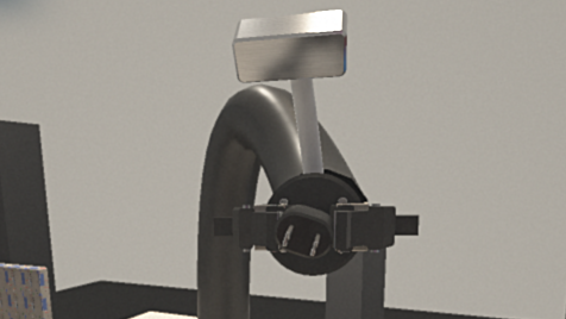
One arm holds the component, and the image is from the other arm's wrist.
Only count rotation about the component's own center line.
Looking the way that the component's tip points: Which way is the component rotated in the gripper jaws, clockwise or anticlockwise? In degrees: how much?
Anticlockwise, 18.4 deg
